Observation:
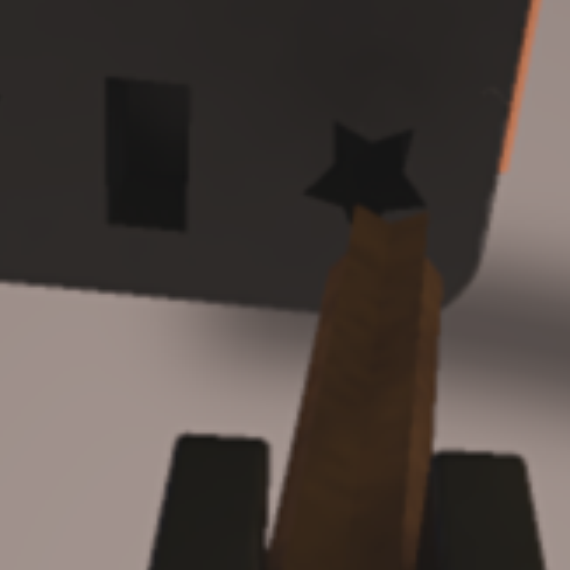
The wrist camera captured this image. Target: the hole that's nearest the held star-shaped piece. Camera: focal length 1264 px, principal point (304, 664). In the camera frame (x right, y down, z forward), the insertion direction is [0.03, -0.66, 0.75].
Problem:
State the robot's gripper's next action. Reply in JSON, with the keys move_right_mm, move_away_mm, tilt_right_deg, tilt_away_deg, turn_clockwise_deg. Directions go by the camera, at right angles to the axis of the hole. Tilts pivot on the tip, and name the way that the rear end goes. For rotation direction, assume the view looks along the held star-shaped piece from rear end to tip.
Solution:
{"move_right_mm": -2.1, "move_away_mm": -0.3, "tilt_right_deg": 4, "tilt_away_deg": 1, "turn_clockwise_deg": 2}
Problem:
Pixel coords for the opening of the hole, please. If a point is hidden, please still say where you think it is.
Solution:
(367, 179)
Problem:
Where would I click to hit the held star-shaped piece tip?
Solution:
(387, 254)
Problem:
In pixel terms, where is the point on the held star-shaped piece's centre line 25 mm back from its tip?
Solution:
(373, 364)
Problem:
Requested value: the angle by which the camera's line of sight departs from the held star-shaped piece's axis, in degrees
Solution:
22
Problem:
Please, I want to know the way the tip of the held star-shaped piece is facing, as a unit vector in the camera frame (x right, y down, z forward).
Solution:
[0.10, -0.64, 0.76]
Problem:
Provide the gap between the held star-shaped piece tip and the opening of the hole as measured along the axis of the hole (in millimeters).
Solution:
20.7
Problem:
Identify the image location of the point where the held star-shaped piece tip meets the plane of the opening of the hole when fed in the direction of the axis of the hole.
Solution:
(384, 181)
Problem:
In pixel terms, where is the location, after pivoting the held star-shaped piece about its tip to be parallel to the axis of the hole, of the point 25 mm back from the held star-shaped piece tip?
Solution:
(392, 368)
